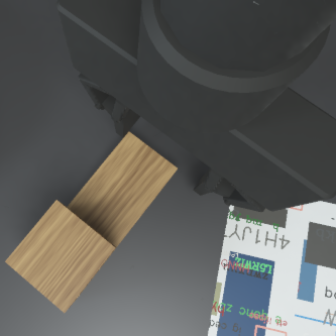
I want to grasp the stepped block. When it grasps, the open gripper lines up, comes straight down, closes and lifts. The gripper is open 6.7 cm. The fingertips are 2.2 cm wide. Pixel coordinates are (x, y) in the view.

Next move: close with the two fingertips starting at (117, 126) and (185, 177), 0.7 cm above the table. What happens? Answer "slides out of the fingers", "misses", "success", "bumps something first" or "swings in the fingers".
success
